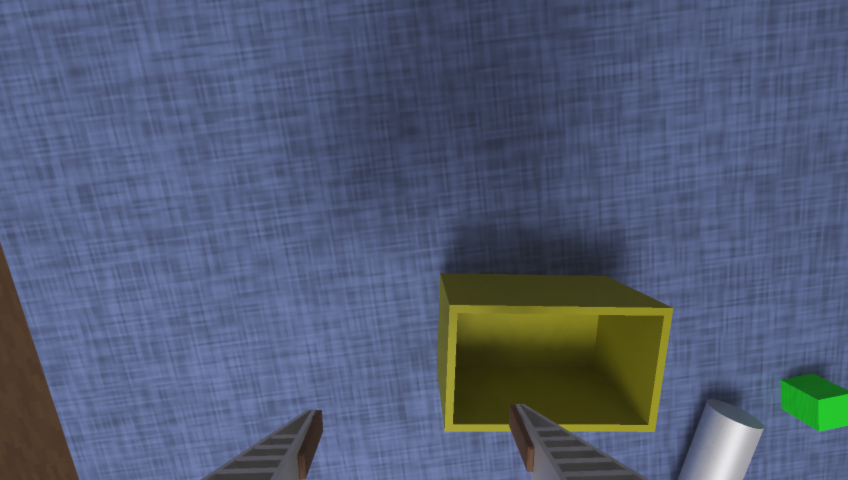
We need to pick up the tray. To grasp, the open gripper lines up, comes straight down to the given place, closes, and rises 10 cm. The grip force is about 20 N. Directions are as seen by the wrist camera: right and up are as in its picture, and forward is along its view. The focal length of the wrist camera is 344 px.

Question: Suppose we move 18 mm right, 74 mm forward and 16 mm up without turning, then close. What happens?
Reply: It's held firmly, and lifts cleanly.
